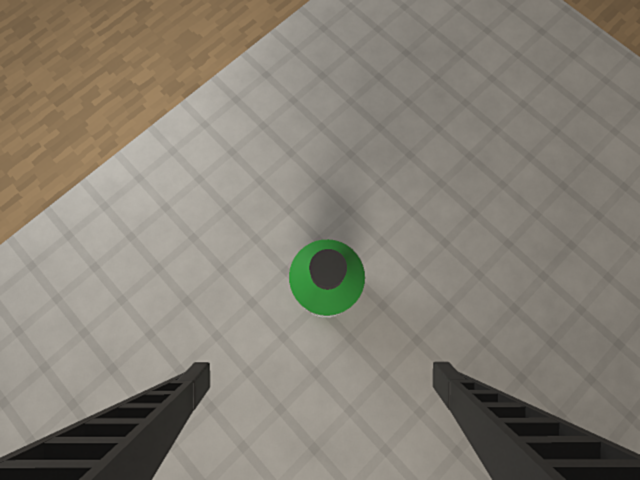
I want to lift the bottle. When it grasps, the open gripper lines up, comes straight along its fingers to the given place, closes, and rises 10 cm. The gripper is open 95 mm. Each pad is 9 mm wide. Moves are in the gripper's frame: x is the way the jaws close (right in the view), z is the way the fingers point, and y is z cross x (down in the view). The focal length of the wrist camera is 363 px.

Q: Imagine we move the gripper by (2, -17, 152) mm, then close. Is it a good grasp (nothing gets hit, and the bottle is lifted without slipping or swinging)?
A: Yes.
